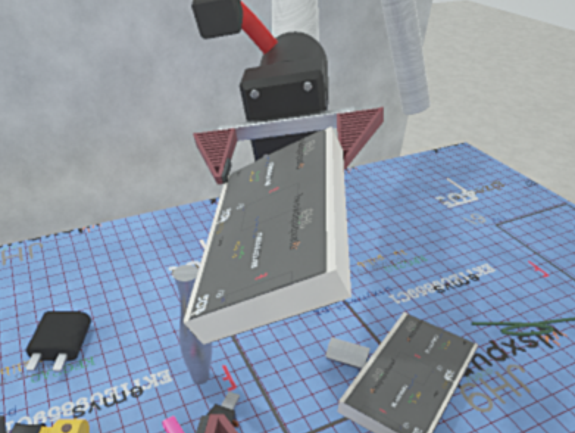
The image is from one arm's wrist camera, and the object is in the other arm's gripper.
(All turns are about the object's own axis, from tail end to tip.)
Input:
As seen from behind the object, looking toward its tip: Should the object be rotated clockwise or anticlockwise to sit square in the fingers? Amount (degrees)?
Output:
anticlockwise, 19 deg
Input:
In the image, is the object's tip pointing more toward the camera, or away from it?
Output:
toward
